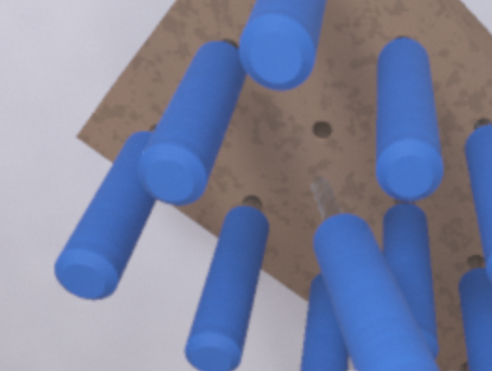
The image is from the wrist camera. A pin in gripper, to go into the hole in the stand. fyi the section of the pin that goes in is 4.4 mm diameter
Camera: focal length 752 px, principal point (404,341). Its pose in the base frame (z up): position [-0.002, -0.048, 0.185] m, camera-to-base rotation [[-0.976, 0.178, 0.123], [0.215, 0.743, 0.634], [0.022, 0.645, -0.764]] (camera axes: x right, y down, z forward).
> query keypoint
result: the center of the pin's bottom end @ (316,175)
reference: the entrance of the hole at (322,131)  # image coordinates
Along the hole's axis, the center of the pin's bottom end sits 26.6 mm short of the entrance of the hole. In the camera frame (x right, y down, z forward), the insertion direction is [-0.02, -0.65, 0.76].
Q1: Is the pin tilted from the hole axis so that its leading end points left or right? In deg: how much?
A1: left, 12°
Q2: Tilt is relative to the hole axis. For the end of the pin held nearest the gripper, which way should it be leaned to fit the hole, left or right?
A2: left
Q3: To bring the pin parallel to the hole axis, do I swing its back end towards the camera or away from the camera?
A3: away
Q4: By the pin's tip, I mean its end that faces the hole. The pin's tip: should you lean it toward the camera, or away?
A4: toward
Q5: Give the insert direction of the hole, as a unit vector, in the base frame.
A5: [0.00, 0.00, -1.00]
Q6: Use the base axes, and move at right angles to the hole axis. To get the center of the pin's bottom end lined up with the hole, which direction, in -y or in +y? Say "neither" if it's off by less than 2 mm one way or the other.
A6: neither
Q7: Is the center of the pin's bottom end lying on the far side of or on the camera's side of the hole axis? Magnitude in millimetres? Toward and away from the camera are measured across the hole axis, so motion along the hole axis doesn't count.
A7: camera's side, 1.2 mm
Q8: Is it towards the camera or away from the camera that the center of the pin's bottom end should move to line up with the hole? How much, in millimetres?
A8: away, 1.2 mm
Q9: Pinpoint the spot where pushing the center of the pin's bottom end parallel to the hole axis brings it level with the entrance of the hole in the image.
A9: (322,126)
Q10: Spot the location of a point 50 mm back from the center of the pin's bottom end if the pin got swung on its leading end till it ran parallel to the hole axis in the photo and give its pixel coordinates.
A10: (297,303)
